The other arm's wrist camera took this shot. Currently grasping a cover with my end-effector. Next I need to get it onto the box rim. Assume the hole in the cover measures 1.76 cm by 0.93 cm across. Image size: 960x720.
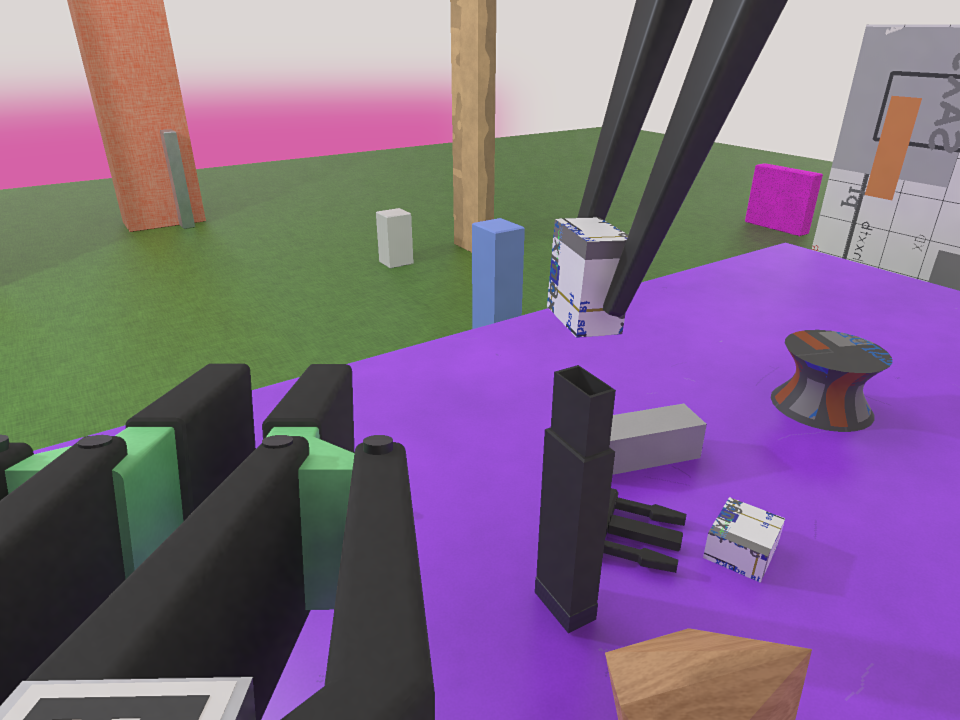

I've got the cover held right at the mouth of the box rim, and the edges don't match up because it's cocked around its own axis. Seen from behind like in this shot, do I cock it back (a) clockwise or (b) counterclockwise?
b

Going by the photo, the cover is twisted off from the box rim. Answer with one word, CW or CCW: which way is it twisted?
CW

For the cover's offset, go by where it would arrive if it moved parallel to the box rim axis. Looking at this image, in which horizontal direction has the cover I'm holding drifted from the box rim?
To the left.

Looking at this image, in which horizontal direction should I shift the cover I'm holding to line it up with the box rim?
To the right.

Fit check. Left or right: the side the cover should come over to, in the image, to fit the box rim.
Right

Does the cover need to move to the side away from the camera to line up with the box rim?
Yes

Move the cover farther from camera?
Yes

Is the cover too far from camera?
No

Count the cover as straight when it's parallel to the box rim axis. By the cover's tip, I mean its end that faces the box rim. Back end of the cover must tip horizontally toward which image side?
Left

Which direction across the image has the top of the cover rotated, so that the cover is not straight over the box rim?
Right
